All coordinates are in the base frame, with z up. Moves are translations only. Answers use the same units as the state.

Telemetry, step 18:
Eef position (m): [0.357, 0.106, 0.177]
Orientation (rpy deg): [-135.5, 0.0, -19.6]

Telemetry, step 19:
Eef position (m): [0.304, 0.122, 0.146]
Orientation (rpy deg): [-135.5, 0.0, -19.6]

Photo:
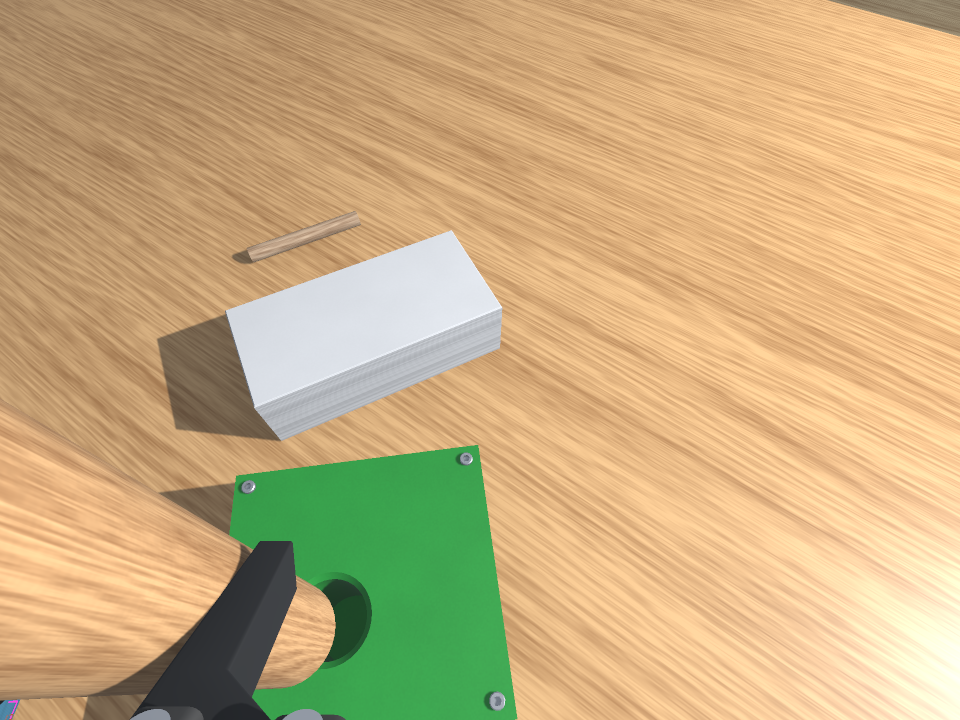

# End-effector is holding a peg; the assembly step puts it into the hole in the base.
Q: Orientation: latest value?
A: [-135.5, 0.0, -19.6]
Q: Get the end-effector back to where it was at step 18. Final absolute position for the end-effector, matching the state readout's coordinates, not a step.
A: [0.357, 0.106, 0.177]
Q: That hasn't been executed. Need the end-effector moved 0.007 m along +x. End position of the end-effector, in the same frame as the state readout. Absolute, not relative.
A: [0.311, 0.122, 0.146]
